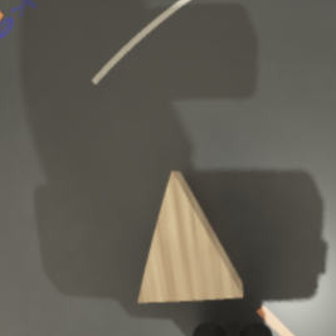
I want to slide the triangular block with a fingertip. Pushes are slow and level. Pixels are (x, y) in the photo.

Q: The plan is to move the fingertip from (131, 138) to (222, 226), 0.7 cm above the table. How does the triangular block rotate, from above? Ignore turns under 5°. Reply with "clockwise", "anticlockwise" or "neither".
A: clockwise
